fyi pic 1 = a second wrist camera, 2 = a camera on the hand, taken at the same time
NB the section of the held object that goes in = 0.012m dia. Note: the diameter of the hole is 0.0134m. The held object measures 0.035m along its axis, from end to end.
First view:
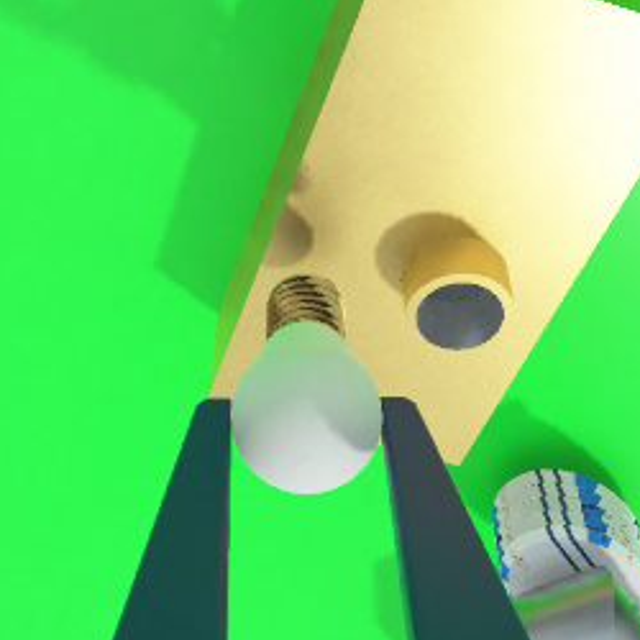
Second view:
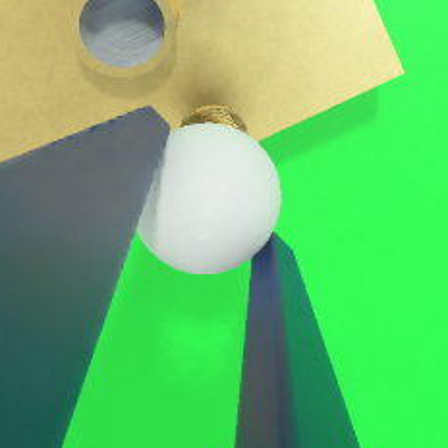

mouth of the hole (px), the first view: (459, 317)
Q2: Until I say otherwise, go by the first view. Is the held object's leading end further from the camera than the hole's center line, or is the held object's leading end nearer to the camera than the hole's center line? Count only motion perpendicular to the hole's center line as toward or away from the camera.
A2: nearer
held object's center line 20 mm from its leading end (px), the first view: (306, 391)
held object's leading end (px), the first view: (305, 303)
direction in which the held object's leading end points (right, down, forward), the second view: [-0.09, -0.22, 0.97]
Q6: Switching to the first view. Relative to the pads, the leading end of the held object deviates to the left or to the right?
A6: right
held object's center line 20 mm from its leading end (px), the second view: (208, 183)
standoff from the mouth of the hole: 0 mm
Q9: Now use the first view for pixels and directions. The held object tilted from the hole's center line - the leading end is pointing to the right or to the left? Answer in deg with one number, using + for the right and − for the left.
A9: -1
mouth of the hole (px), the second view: (122, 26)
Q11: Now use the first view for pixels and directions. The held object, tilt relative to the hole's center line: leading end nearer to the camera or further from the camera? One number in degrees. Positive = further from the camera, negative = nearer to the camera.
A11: 1
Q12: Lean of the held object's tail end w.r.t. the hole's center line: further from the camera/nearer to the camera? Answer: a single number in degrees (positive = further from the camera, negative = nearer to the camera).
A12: -1
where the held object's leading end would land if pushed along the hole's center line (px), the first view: (305, 301)
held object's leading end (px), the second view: (213, 138)
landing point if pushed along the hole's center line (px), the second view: (213, 137)
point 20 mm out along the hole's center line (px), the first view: (472, 409)
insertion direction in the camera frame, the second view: [-0.13, -0.21, 0.97]
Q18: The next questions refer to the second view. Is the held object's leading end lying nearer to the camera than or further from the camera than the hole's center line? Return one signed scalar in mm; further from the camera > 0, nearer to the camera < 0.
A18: 15
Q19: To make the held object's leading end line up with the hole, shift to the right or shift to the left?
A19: left
